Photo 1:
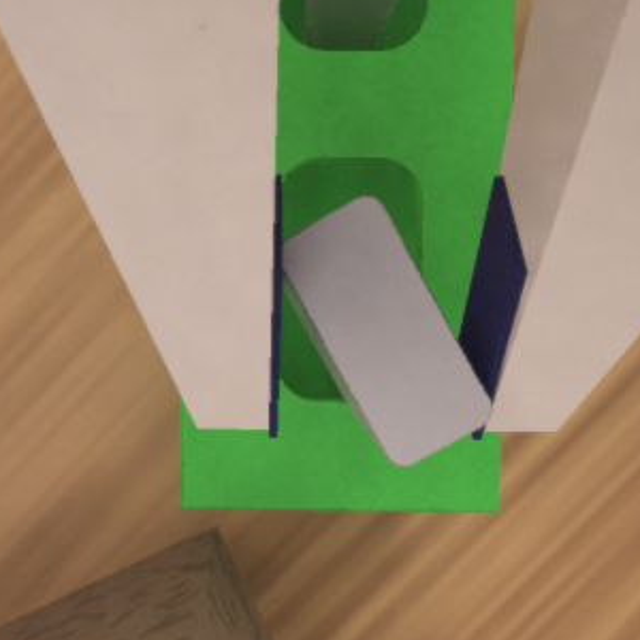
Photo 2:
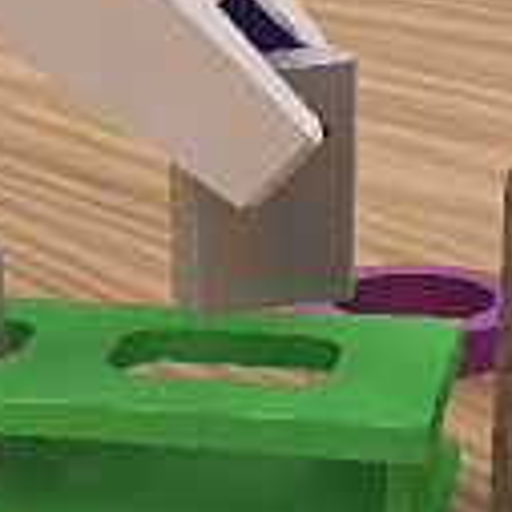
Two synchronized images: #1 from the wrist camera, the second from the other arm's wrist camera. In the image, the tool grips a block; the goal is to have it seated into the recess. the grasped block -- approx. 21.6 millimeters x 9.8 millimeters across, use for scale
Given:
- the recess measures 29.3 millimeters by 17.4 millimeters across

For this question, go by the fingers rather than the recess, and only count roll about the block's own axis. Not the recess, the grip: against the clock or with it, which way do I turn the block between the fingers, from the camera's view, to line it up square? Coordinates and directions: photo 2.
with
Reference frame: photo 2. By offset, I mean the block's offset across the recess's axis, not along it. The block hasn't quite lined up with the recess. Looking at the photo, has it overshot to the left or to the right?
It has overshot to the right.
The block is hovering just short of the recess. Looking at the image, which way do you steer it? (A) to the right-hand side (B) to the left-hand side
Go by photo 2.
B
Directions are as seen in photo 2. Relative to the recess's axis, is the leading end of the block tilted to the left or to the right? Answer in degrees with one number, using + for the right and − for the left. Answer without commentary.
0
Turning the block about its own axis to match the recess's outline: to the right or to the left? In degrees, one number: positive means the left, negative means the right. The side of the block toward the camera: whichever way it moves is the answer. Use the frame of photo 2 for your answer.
+30
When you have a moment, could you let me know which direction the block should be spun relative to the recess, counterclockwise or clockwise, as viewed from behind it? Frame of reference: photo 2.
Clockwise
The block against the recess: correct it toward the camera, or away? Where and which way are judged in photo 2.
away
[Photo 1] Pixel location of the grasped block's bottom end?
(352, 324)
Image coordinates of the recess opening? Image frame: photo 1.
(348, 281)
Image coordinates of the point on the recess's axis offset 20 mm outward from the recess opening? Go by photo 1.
(365, 277)
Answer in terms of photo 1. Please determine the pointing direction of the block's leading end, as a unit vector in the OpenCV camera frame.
[0.01, -0.09, 1.00]
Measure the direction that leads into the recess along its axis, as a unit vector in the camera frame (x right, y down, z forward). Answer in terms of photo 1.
[0.01, -0.09, 1.00]
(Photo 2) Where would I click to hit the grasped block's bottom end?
(261, 296)
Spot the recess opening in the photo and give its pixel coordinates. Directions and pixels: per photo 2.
(223, 354)
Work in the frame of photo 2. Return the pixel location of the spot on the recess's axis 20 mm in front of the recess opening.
(222, 204)
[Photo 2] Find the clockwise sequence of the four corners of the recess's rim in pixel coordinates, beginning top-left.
(131, 326), (349, 337), (326, 384), (96, 370)
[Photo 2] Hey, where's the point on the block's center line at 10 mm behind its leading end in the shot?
(261, 220)
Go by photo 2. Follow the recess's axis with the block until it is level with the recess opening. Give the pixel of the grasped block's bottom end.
(262, 356)
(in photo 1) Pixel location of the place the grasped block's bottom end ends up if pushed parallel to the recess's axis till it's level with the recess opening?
(346, 322)
